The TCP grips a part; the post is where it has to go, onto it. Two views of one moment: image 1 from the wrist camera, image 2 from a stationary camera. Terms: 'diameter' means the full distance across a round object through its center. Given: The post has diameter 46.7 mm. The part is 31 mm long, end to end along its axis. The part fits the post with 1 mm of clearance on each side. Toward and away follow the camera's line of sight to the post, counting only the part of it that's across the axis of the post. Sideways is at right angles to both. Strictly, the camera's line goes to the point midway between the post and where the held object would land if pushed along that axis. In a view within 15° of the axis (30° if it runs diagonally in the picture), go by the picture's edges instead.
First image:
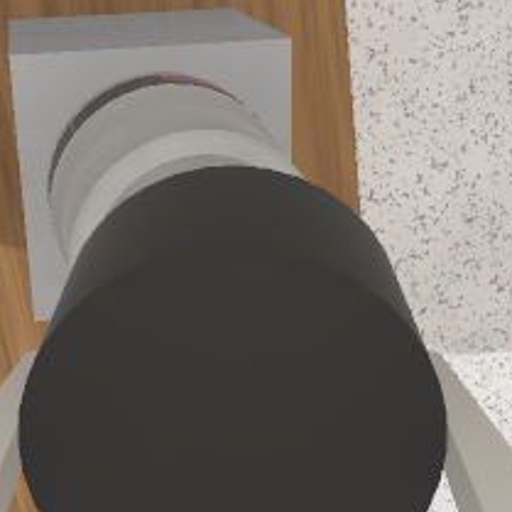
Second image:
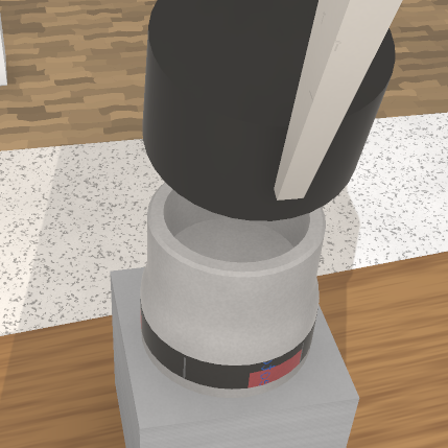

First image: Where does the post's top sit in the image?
(201, 257)
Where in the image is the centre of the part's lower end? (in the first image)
(232, 326)
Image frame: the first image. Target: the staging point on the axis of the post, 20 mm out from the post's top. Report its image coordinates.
(226, 304)
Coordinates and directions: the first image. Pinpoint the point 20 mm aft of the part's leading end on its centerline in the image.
(232, 396)
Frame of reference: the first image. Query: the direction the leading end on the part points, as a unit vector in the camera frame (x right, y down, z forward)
[0.00, -0.31, 0.95]
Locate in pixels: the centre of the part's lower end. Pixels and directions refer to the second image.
(250, 134)
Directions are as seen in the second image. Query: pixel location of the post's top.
(236, 212)
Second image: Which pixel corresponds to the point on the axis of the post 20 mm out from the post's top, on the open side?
(242, 149)
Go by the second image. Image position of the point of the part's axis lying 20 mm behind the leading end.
(263, 73)
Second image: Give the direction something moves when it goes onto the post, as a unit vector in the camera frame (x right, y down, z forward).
[-0.01, 0.74, 0.67]
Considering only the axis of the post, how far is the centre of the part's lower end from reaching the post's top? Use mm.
24 mm
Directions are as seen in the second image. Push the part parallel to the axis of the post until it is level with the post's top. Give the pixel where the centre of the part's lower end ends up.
(243, 211)
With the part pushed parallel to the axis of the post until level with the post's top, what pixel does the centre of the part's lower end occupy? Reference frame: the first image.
(201, 266)
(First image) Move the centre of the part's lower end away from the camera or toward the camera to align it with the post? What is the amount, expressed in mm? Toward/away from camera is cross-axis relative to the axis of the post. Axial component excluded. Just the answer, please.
Toward, 2 mm
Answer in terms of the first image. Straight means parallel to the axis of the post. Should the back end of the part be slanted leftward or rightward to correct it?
It should be slanted rightward.
